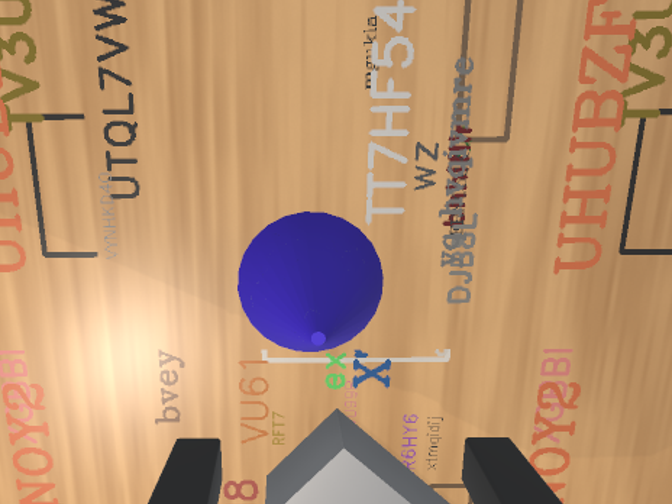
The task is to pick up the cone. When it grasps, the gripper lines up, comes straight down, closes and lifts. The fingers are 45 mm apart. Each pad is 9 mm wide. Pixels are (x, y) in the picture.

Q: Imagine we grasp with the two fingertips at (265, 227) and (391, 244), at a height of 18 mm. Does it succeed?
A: No.
